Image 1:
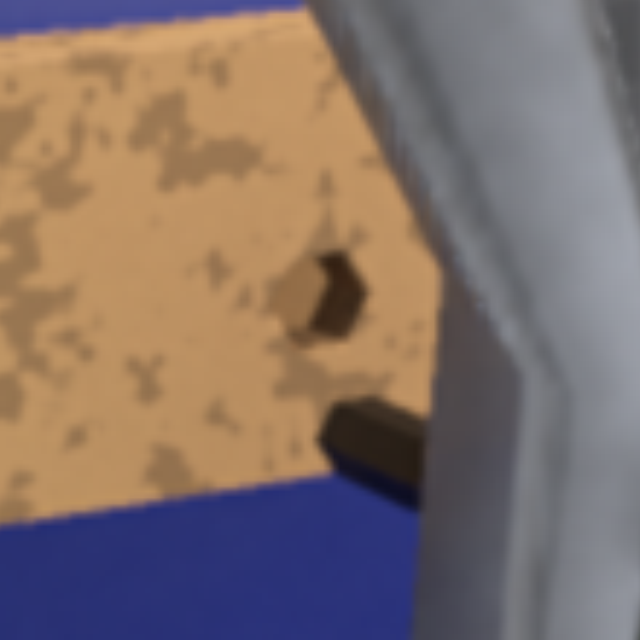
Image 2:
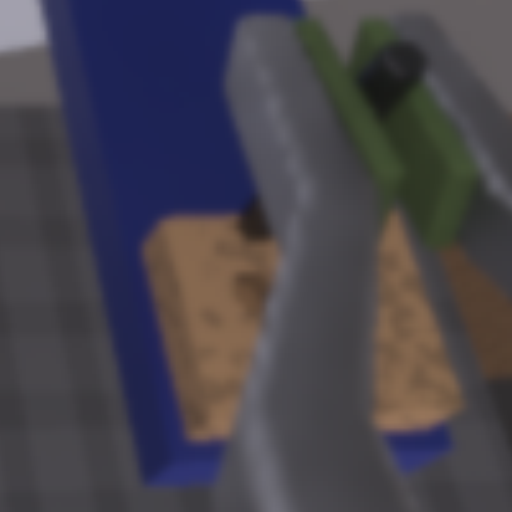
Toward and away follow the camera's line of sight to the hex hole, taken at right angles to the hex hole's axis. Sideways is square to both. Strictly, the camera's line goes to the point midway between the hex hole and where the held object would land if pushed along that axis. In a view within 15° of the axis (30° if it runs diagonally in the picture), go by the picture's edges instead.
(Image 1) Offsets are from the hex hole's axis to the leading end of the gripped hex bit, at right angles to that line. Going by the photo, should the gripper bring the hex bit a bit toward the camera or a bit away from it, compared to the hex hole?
A bit toward the camera, 2.4 mm.

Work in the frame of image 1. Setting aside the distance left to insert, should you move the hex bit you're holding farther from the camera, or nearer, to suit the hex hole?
Nearer

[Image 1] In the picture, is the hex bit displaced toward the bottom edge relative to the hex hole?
Yes
